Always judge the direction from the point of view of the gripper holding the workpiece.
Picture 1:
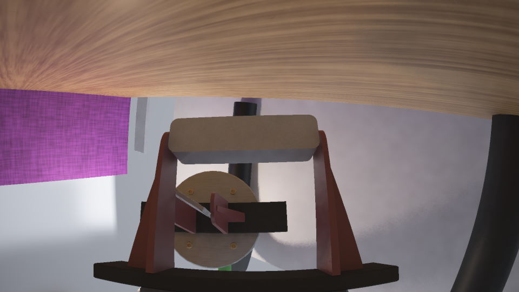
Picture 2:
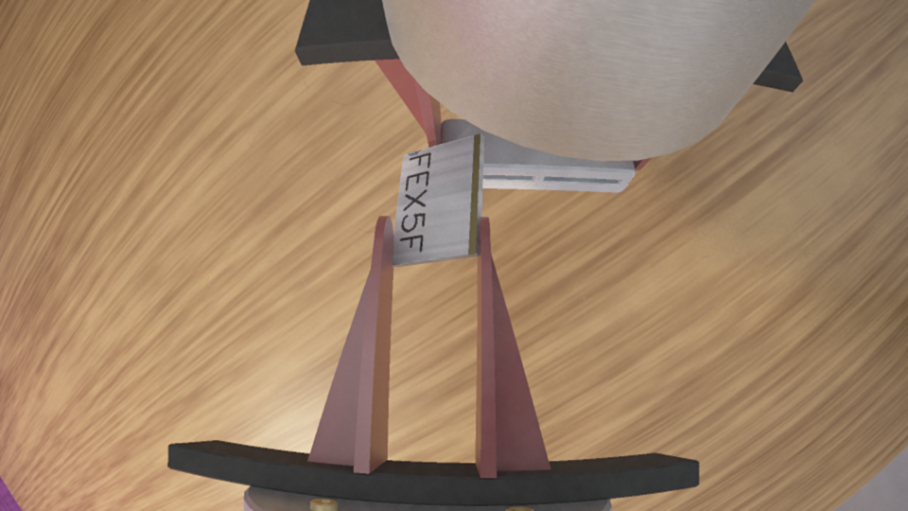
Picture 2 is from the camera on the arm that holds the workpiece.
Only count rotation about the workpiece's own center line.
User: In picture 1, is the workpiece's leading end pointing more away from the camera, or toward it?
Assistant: Toward
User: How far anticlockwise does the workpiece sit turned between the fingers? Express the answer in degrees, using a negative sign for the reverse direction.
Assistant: +30
